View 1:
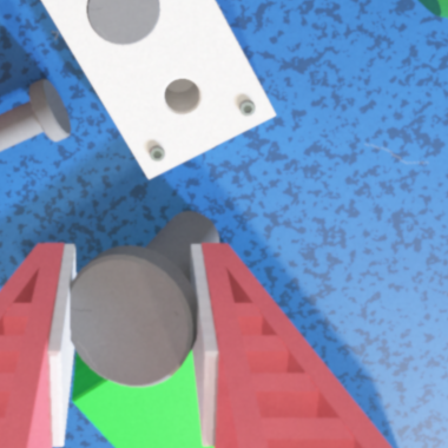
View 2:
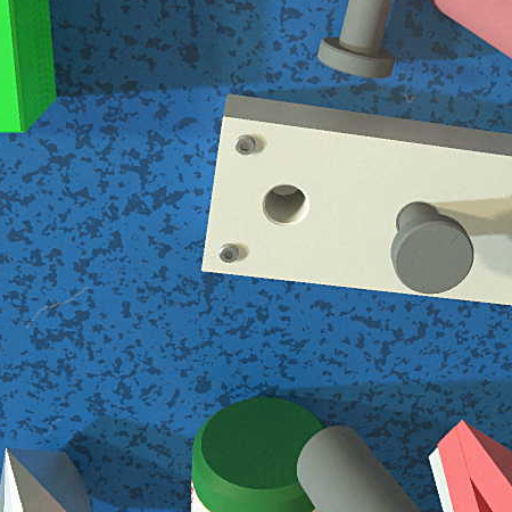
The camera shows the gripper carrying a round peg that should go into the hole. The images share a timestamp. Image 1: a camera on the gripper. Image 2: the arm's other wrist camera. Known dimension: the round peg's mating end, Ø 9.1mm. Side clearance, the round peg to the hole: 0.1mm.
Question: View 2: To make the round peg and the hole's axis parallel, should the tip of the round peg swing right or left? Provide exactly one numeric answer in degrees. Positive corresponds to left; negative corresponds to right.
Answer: -21

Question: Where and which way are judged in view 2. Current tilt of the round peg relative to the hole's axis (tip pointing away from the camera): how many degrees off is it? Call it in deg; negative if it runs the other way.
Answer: 7
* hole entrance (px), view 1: (182, 95)
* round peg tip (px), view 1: (191, 238)
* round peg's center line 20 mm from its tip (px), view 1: (155, 285)
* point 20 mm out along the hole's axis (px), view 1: (187, 125)
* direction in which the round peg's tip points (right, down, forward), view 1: [0.32, -0.08, 0.94]
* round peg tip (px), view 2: (330, 460)
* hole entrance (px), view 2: (286, 205)
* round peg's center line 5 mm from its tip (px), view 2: (348, 484)
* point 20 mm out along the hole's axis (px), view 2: (288, 250)
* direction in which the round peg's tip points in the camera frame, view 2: [-0.42, -0.14, 0.90]
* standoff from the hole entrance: 74.4 mm
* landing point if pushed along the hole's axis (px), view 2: (304, 202)
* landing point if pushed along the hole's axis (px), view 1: (170, 85)

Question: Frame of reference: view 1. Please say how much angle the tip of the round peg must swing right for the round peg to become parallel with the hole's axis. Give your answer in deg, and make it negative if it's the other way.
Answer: -17

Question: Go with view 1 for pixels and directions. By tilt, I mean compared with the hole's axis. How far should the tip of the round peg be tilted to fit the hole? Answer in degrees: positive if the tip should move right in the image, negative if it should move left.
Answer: -17°
